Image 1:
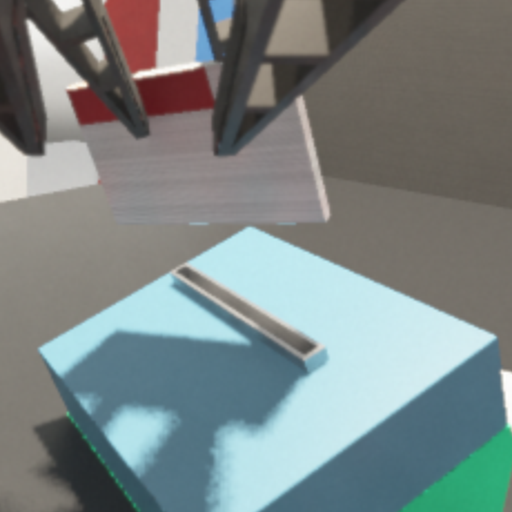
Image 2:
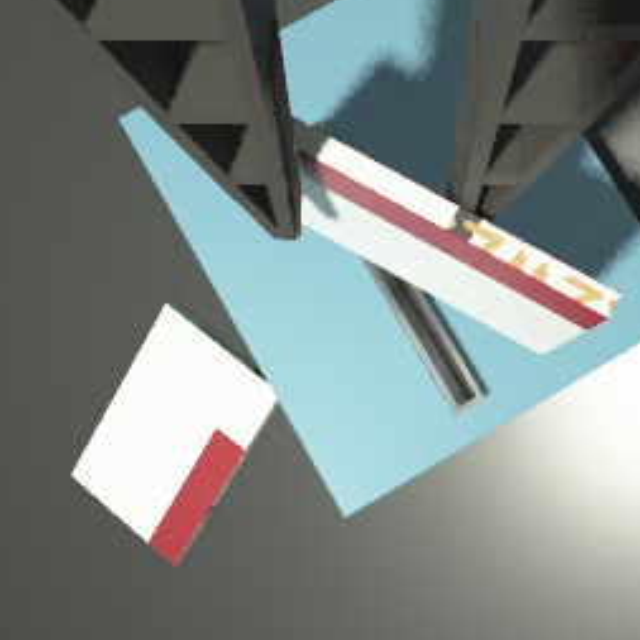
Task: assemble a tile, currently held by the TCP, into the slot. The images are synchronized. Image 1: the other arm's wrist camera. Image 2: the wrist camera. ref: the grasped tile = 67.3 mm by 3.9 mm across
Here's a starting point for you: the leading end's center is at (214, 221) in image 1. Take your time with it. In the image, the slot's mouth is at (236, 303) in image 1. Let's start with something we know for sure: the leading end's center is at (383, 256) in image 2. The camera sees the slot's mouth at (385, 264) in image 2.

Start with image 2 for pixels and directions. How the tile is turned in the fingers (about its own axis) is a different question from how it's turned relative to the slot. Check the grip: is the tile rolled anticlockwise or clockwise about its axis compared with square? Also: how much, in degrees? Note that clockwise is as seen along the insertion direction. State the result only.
29 degrees clockwise

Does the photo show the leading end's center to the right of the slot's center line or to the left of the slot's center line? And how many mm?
0.8 mm left

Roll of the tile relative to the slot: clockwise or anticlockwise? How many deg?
31 degrees anticlockwise

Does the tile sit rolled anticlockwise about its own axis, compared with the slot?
yes

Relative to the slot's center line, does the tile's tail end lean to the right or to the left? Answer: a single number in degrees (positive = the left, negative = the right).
0

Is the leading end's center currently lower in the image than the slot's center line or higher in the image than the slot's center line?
lower
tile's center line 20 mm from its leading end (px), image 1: (194, 158)
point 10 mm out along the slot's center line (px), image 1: (227, 276)
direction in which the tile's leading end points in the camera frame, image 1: [0.32, 0.85, 0.41]
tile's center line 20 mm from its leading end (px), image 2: (385, 230)
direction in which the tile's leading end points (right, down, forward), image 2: [0.00, 0.14, 0.99]
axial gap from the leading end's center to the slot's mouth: 26.6 mm
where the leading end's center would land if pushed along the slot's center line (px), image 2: (382, 283)
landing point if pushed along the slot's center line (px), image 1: (237, 296)
